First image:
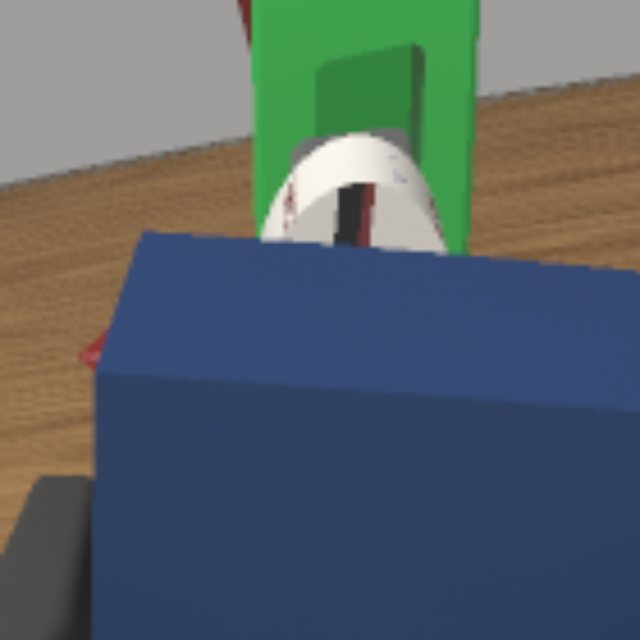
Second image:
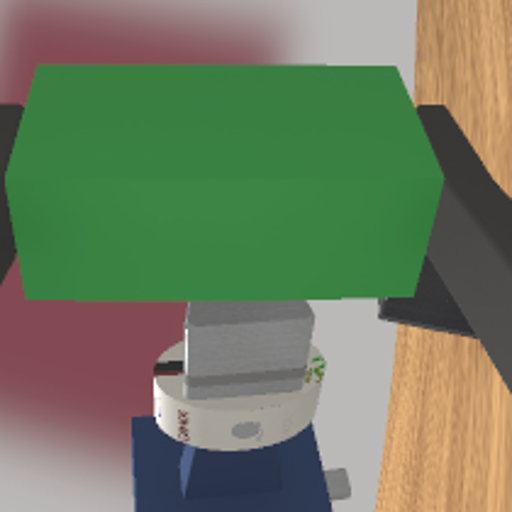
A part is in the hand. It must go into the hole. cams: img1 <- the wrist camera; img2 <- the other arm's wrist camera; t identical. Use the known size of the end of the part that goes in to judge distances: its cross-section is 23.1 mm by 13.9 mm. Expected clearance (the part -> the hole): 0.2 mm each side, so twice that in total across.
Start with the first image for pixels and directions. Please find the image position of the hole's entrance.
(368, 128)
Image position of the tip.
(342, 208)
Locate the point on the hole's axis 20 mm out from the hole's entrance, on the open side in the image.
(376, 182)
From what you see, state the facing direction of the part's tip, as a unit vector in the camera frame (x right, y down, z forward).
[0.00, -0.55, 0.84]
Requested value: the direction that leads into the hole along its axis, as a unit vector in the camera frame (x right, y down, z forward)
[0.00, -0.55, 0.84]
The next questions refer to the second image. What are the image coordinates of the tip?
(246, 295)
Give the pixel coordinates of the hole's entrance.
(223, 241)
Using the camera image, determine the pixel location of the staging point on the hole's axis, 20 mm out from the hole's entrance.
(219, 324)
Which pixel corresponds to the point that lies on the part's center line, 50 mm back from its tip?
(233, 447)
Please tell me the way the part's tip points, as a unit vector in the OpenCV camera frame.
[0.00, -0.81, -0.58]
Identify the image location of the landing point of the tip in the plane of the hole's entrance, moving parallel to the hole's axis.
(251, 224)
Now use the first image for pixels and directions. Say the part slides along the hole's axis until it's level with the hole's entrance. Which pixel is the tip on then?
(338, 162)
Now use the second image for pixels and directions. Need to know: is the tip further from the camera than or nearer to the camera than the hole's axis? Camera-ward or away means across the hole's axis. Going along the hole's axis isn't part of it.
further
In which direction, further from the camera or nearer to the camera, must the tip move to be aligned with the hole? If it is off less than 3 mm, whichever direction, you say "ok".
nearer
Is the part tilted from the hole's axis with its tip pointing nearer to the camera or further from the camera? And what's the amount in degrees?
0°
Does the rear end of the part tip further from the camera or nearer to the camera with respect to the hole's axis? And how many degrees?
0°
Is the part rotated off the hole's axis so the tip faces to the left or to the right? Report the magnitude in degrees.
0°
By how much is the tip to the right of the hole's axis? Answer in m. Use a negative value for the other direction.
0.0044
